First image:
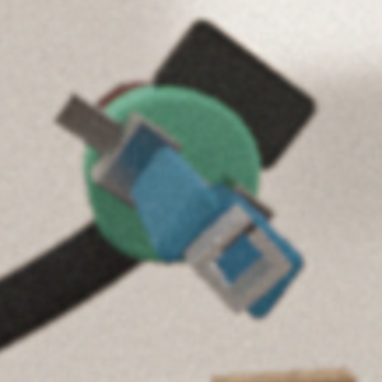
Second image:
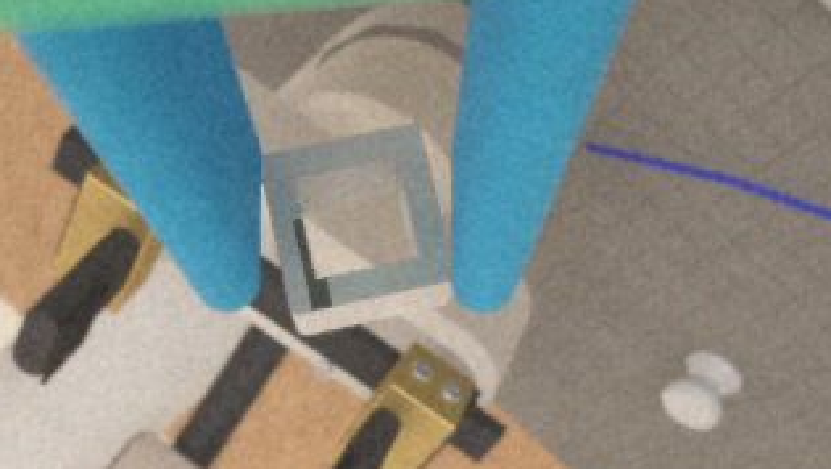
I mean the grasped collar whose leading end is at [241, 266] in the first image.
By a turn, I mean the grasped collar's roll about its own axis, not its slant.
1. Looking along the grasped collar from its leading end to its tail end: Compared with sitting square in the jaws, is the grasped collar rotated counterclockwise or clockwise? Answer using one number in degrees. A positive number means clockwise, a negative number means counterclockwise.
+13

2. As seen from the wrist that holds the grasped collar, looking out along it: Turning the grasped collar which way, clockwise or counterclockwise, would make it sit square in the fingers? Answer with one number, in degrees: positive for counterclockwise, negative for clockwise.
-13

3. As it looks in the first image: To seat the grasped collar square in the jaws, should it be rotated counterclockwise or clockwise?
Counterclockwise

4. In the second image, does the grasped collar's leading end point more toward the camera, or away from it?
Away

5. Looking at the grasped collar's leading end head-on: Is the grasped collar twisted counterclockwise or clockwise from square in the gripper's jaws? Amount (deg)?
Clockwise, 13°
